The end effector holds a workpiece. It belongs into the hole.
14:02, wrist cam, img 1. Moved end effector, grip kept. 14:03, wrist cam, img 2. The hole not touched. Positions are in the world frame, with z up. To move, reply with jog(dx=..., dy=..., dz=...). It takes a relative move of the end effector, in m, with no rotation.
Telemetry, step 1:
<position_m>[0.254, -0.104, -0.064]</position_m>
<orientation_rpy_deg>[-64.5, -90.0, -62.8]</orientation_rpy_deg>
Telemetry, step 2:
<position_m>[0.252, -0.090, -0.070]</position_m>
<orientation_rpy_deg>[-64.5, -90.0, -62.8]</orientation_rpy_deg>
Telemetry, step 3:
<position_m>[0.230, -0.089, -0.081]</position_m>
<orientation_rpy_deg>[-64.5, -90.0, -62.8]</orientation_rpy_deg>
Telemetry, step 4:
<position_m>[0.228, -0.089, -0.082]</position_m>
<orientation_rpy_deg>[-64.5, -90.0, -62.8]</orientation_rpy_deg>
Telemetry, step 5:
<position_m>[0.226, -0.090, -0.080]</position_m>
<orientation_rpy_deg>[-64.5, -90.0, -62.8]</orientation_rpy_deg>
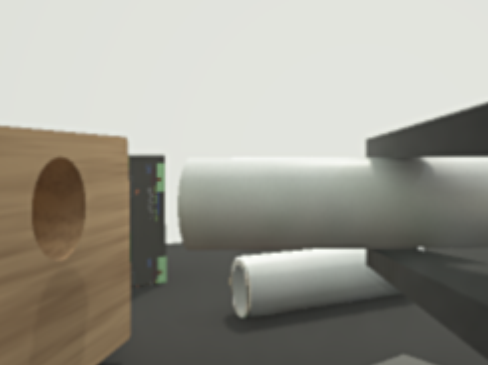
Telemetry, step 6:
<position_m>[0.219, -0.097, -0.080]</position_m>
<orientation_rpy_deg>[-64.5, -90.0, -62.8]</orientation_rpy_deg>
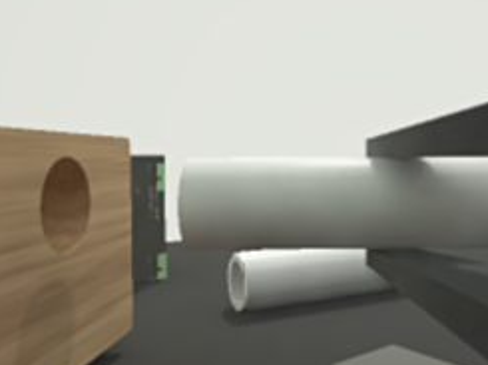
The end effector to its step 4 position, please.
jog(dx=0.009, dy=0.008, dz=-0.002)
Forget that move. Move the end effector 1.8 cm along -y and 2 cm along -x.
jog(dx=-0.020, dy=-0.018, dz=0.000)
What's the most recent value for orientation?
[-64.5, -90.0, -62.8]
